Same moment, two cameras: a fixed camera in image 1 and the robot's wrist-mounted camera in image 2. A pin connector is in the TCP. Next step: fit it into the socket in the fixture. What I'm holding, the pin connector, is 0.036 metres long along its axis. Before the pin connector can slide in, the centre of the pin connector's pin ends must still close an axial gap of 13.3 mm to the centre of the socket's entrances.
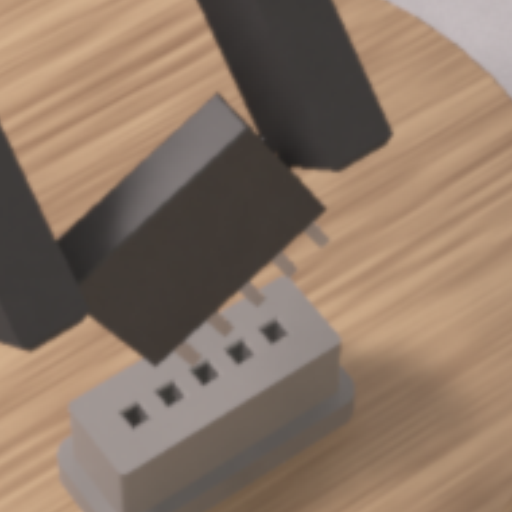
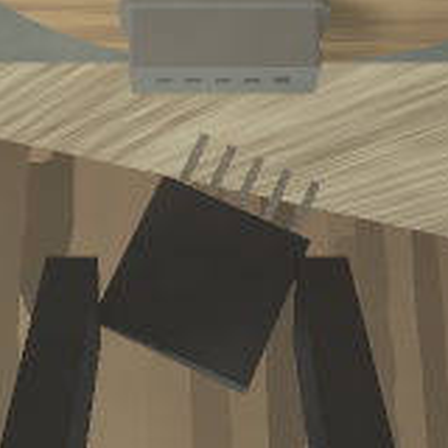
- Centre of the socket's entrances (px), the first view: [206, 372]
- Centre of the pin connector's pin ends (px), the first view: [258, 298]
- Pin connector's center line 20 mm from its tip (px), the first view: [195, 242]
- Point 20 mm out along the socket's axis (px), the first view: [203, 277]
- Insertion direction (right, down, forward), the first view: [0.00, 0.67, 0.74]
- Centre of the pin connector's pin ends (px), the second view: [259, 159]
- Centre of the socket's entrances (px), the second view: [223, 81]
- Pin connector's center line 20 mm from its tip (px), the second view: [210, 265]
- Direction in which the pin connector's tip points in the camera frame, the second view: [0.42, -0.83, 0.37]
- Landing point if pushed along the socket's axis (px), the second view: [258, 86]
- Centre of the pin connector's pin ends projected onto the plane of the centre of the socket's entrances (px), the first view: [257, 360]
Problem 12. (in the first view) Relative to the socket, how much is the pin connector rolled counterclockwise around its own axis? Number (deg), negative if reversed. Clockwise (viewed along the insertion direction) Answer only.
0.0
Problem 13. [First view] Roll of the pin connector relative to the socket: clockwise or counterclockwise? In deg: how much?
0.0°
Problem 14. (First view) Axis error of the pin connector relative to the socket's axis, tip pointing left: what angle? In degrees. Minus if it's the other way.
-20.6
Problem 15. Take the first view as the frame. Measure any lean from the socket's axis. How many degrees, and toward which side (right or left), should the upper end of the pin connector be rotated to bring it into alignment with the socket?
20.6° to the right
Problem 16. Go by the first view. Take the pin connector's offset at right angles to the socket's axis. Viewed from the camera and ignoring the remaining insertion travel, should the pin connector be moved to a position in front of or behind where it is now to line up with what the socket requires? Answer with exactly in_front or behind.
in_front
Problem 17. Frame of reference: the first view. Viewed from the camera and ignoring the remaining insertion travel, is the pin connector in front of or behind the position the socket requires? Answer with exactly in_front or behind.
behind
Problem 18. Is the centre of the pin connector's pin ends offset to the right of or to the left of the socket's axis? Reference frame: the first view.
Right
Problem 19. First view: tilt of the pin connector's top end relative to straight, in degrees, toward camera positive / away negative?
+14.3°
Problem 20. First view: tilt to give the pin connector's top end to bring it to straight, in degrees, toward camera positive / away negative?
-14.3°
